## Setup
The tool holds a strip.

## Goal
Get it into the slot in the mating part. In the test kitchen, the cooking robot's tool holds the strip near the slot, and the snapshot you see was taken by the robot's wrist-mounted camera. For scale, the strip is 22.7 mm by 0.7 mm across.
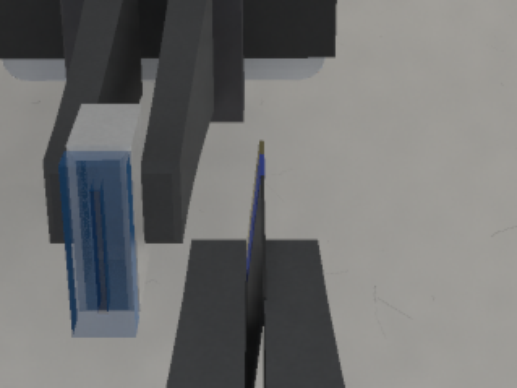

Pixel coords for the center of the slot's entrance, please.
[98, 255]
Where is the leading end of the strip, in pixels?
[253, 207]
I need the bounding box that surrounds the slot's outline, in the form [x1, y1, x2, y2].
[89, 191, 107, 315]
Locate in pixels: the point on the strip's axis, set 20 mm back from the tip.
[253, 289]
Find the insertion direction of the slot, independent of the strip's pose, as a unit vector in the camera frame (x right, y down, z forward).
[0.01, -0.34, 0.94]
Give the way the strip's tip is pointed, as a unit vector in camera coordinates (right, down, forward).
[0.01, -0.34, 0.94]
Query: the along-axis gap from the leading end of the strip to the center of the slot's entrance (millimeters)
7
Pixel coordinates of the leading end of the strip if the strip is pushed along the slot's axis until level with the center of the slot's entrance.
[253, 183]
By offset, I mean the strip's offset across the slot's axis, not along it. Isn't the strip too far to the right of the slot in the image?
Yes
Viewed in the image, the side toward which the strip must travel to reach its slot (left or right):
Left
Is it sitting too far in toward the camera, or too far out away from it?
Too far in toward the camera
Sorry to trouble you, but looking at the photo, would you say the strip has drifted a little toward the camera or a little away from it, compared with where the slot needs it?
toward
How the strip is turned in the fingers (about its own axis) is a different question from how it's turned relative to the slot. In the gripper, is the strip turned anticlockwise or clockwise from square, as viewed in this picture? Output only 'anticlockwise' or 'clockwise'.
clockwise
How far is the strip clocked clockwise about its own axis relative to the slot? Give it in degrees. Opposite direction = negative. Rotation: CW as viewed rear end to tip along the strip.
6
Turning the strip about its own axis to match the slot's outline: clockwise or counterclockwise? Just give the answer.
Counterclockwise
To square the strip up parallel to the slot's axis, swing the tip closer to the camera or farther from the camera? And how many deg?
0°
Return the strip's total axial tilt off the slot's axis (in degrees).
0
